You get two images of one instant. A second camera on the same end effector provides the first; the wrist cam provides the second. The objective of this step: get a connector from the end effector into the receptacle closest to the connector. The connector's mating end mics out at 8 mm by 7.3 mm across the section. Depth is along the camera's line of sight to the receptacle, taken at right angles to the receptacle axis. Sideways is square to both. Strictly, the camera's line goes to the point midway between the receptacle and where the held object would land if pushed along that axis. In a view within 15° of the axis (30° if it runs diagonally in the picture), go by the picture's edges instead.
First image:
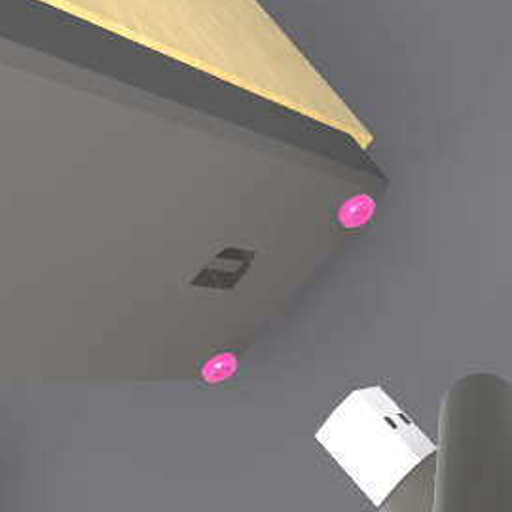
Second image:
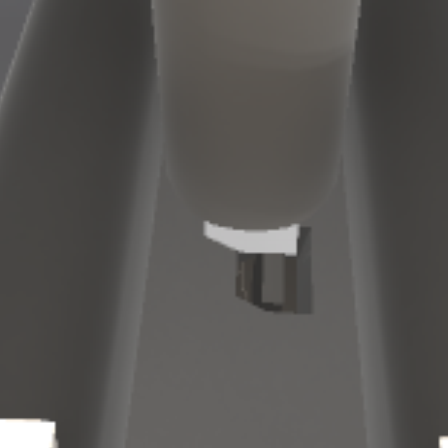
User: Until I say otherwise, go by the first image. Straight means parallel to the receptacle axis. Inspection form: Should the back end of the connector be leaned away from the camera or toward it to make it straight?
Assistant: The back end should be leaned 2° toward the camera.
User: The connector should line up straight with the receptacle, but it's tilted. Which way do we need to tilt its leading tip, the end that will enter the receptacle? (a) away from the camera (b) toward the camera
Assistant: a
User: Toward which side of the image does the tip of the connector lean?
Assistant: Left
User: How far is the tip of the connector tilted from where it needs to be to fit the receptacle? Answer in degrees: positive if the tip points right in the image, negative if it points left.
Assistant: -7°
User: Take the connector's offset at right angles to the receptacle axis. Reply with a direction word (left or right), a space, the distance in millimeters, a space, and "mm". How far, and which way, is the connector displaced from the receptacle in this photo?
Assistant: right 2.9 mm
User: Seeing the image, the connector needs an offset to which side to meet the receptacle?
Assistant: The left
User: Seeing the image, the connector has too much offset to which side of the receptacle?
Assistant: The right
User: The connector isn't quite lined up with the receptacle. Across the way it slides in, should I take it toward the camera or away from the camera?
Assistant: away
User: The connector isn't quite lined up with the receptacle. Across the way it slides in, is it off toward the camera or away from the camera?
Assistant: toward
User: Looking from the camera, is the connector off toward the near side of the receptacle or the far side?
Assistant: Near side
